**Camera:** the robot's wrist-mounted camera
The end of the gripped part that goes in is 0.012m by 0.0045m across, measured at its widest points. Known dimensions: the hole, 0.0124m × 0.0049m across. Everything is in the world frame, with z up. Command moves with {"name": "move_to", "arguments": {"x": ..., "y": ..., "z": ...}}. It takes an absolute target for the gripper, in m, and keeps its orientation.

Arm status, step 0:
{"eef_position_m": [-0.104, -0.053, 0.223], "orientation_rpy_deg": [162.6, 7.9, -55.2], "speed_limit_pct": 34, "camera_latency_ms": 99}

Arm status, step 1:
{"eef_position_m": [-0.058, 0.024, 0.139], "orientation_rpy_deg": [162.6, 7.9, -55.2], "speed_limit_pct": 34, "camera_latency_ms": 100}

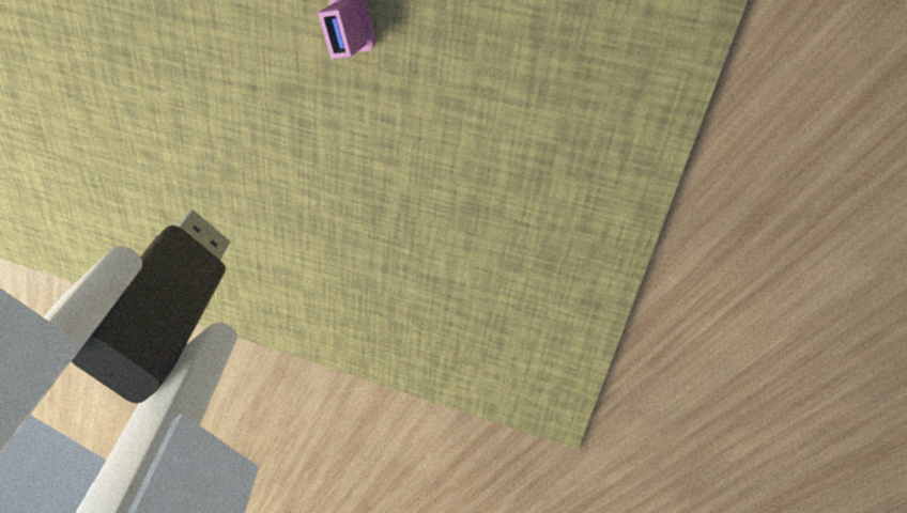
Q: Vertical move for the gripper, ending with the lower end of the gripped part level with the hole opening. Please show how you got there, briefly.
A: Now at [-0.058, 0.024, 0.139]
Move by [0.000, 0.000, -0.087]
x: -0.058 + 0.000 = -0.058
y: 0.024 + 0.000 = 0.024
z: 0.139 - 0.087 = 0.052
Answer: {"name": "move_to", "arguments": {"x": -0.058, "y": 0.024, "z": 0.052}}

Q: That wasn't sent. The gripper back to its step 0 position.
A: {"name": "move_to", "arguments": {"x": -0.104, "y": -0.053, "z": 0.223}}

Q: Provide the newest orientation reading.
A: [162.6, 7.9, -55.2]

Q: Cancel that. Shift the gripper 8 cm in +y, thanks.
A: {"name": "move_to", "arguments": {"x": -0.058, "y": 0.104, "z": 0.139}}
